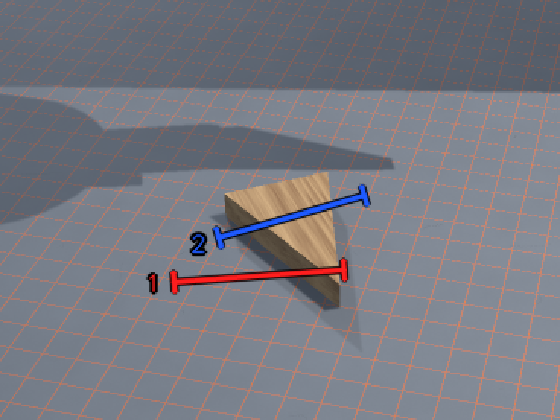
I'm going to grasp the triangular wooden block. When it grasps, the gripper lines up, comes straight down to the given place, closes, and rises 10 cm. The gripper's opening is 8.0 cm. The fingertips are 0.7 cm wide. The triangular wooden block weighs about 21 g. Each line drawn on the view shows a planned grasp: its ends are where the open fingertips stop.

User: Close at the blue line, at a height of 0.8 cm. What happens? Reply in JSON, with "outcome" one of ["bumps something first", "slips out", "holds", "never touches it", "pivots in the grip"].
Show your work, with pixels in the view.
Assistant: Open fingertips: (218, 237) and (364, 195)
Way in: clear.
The fingers overlap it by 0.6 cm from their tips.
Width at the pads: 4.2 cm
Once gripped, the pads press on it about 15° from head-on.
Weight: about 21 g
Center of mass: (296, 225), 0.7 cm horizontally from the middle of where it's gripped
The pads can hold that.
Answer: {"outcome": "holds"}
